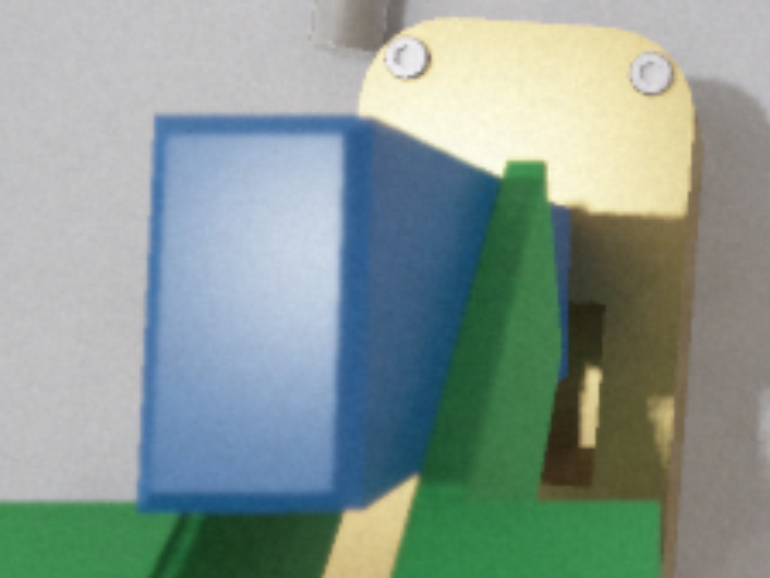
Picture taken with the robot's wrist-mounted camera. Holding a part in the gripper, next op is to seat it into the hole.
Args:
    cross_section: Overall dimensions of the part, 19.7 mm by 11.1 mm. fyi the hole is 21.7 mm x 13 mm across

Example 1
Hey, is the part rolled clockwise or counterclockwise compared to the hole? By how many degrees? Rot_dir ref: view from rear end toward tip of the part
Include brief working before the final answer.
Across its tip, its midline runs from [522, 364] to [524, 219]
Matched to the hole, that would run from [517, 364] to [529, 219]
So it's rolled about 4° counterclockwise
Answer: 4° counterclockwise
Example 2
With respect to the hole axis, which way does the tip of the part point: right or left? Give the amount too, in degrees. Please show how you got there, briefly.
Tip at [523, 291]
50 mm back along its center line: [434, 297]
If it were straight, that would be at [423, 304]
The difference has a component of 11.1 px right
At about 12.22 px/mm, that's 11.1 / 12.22 = 0.9 mm
Its rear end leans asin(0.9 / 50) = 1° that way, so its tip points left
Answer: 1° left
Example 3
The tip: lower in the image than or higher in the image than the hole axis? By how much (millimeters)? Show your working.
Tip at [523, 291], hole at [544, 391]
Gap along the axis ≈ 0.3 mm
Pushed straight in, it lands at [523, 291]
Its miss has a component of 100.1 px up in the image
Scale that way ≈ 8.44 px/mm
Offset = 100.1 / 8.44 = 11.9 mm
Answer: 11.9 mm higher
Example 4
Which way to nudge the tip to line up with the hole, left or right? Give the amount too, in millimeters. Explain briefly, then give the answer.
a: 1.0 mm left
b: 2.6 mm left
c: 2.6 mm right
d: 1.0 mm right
Tip at [523, 291], hole at [544, 391]
Gap along the axis ≈ 0.3 mm
Pushed straight in, it lands at [523, 291]
Its miss has a component of 21.8 px left
Scale that way ≈ 8.35 px/mm
Offset = 21.8 / 8.35 = 2.6 mm
Answer: c
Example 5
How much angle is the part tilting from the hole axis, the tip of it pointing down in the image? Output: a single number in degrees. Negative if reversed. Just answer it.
+1
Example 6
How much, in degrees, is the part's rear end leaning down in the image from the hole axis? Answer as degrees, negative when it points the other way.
-1
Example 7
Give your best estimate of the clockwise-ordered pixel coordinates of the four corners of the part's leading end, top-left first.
[488, 219], [560, 219], [558, 364], [485, 364]
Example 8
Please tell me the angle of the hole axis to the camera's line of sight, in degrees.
10
